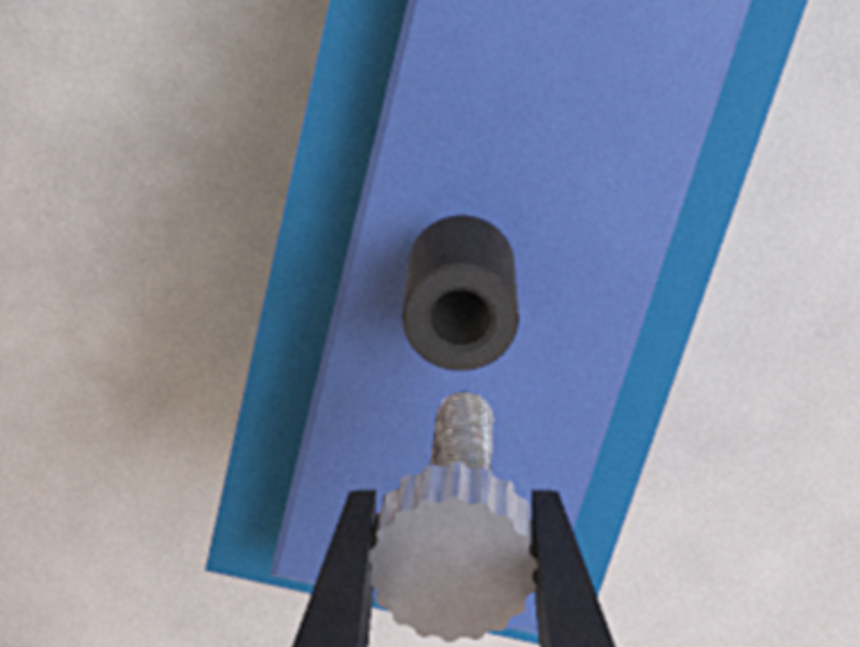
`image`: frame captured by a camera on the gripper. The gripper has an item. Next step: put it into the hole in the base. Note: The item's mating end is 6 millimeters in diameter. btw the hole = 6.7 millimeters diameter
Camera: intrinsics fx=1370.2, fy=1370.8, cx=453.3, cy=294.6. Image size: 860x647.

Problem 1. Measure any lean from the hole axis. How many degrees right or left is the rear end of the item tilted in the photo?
2° left.

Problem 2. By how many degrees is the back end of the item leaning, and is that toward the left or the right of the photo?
2°, toward the left.

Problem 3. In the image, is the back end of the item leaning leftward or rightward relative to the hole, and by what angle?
Leftward, 2°

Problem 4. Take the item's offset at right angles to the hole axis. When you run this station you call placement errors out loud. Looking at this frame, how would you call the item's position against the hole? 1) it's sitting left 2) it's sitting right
2

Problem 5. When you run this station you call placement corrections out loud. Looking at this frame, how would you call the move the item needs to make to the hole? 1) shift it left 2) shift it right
1

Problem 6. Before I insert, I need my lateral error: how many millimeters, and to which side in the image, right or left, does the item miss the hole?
0.6 mm, right

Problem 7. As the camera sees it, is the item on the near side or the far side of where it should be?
the far side
